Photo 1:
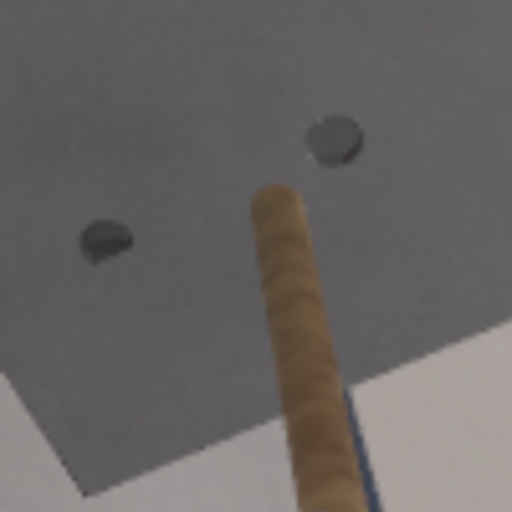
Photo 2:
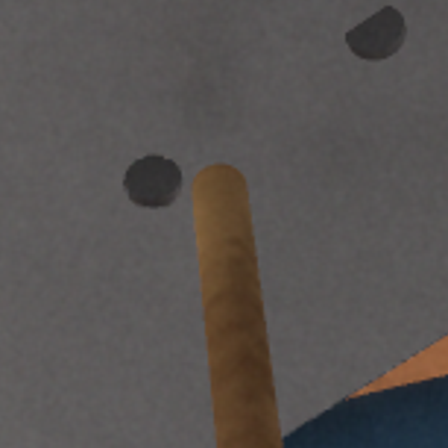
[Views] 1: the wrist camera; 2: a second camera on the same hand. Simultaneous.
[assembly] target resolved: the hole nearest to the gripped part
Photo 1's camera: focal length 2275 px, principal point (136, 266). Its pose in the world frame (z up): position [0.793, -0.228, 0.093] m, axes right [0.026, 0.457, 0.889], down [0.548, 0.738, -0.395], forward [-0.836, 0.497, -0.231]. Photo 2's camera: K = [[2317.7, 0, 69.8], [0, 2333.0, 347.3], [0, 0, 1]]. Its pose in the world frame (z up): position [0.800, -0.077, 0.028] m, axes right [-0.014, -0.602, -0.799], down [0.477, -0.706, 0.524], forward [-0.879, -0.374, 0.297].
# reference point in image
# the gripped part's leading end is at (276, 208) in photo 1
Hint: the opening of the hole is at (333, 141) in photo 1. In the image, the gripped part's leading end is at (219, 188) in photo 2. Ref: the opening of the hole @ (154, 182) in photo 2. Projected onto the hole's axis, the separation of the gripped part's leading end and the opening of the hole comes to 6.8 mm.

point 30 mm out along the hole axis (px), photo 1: (369, 349)
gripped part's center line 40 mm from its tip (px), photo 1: (328, 487)
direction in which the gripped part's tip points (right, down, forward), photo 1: [-0.02, -0.45, 0.89]
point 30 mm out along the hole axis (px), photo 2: (175, 389)
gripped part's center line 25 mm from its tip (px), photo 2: (242, 389)
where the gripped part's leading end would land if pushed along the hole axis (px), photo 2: (213, 147)
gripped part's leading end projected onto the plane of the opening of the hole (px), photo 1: (271, 165)
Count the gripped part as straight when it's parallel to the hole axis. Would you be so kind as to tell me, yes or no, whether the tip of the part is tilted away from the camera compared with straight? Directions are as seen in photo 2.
No
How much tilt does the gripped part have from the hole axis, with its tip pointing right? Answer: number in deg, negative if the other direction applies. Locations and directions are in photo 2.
1
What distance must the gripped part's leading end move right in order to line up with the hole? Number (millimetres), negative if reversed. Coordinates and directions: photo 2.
-4.8
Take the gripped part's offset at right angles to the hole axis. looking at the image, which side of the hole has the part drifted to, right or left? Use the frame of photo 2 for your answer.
right
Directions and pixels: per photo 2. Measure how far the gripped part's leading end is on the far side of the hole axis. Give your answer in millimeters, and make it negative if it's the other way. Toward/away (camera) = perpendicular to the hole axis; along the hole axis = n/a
-2.3
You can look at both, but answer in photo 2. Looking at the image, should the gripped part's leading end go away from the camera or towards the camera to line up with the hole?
away
